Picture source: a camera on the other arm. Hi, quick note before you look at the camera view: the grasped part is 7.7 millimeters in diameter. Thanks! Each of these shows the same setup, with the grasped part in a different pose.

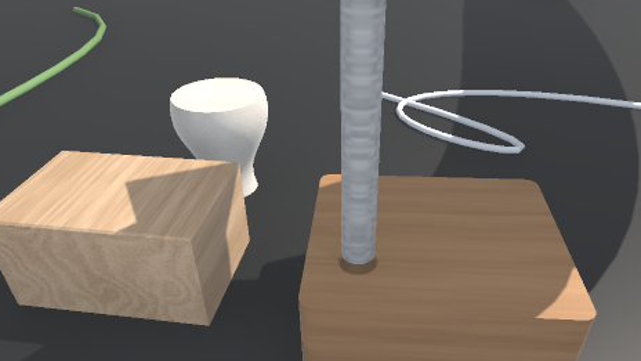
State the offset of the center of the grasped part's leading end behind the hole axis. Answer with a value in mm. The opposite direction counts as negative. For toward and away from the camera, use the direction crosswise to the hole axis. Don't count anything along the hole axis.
0
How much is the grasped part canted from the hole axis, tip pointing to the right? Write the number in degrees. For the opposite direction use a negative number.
0
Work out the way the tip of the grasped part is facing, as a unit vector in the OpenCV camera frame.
[0.02, 0.79, 0.61]

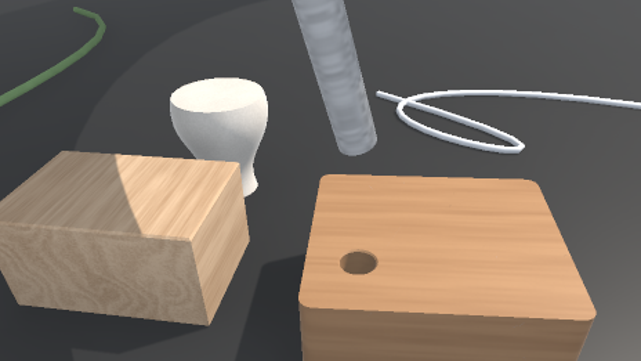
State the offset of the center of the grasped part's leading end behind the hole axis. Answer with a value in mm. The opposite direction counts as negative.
-2
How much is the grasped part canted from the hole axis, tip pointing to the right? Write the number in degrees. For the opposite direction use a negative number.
14
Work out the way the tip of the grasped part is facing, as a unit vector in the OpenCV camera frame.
[0.26, 0.64, 0.72]

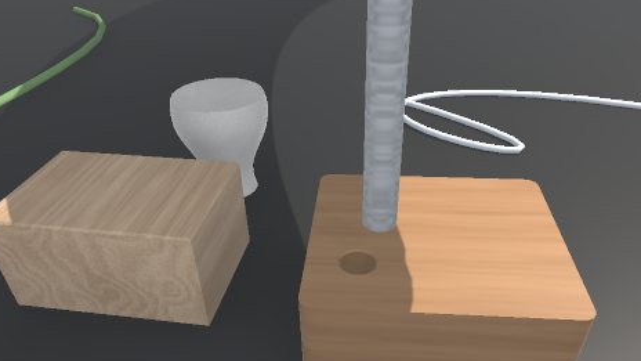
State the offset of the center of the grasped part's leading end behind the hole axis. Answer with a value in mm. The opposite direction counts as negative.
2
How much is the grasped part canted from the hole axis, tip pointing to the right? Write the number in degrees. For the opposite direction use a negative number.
0
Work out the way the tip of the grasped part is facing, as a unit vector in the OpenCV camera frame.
[0.02, 0.80, 0.60]

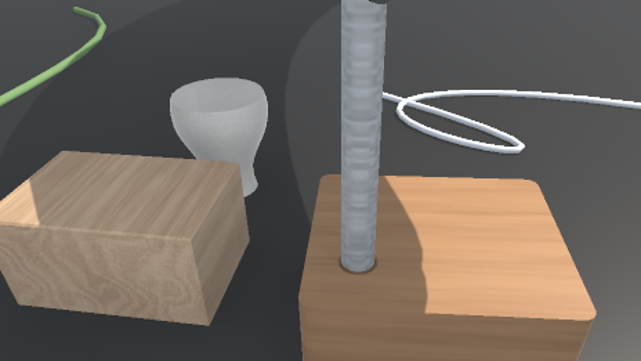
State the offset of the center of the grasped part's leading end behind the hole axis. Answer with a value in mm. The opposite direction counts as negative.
0
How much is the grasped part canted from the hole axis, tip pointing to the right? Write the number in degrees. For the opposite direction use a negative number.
0
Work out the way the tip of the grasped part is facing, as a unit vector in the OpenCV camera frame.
[0.01, 0.79, 0.61]

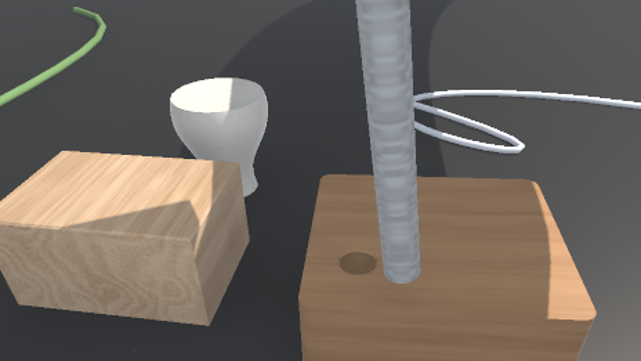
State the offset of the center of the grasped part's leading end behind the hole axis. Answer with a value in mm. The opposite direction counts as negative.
-9
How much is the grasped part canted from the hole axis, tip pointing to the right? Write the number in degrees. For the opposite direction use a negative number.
7
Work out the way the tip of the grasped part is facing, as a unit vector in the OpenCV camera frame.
[0.14, 0.74, 0.65]

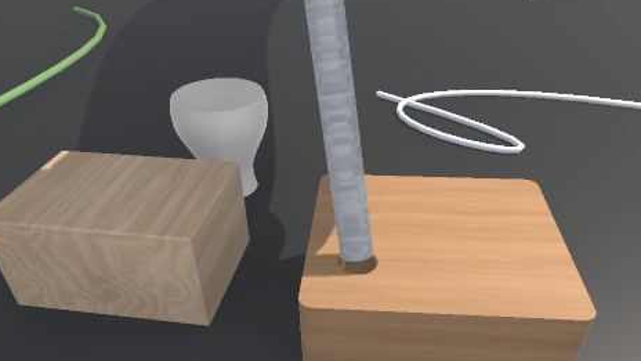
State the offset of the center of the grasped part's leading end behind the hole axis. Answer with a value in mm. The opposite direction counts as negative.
0
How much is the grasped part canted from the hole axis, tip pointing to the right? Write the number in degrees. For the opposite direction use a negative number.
8
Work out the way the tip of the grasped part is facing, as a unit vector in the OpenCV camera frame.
[0.14, 0.93, 0.34]

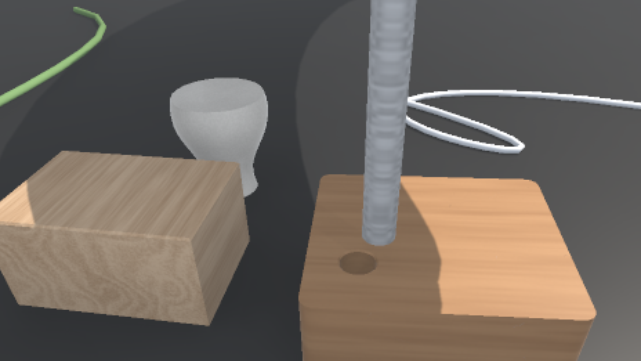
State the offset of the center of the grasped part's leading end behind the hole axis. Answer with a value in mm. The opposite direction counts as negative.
2
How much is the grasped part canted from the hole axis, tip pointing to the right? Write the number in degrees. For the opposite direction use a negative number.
0
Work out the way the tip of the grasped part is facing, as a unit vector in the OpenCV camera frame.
[0.01, 0.78, 0.62]

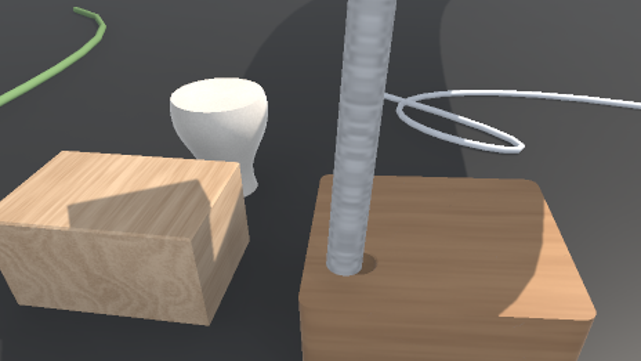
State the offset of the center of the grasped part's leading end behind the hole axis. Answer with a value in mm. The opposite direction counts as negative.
-8
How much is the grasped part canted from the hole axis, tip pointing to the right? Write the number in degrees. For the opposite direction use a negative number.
-5
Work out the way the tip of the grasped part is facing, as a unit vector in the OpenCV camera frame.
[-0.07, 0.82, 0.57]
